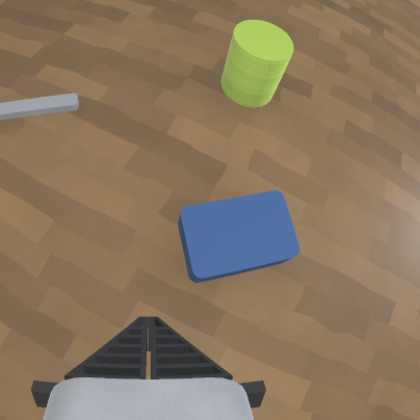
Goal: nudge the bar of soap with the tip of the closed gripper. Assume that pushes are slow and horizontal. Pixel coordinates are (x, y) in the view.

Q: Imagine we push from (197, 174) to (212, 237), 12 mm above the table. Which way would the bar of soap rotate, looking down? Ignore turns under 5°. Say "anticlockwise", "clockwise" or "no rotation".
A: anticlockwise
